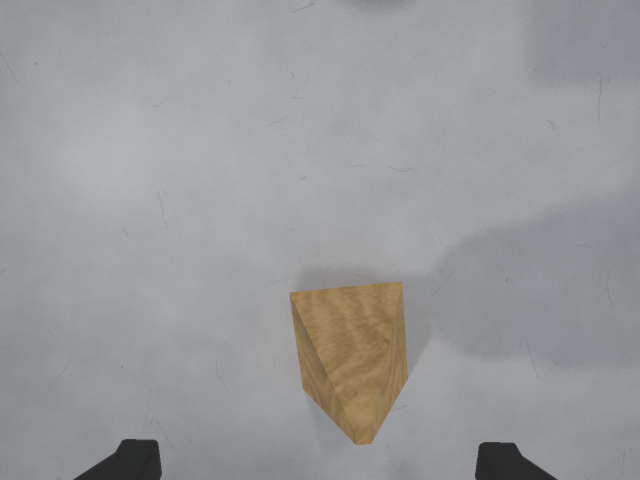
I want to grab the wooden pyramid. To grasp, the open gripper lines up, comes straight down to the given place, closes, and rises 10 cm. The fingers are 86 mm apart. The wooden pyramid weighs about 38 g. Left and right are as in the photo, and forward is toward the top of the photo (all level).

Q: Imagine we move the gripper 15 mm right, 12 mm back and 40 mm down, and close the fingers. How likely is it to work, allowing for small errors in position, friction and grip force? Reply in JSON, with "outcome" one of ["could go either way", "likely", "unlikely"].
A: {"outcome": "likely"}
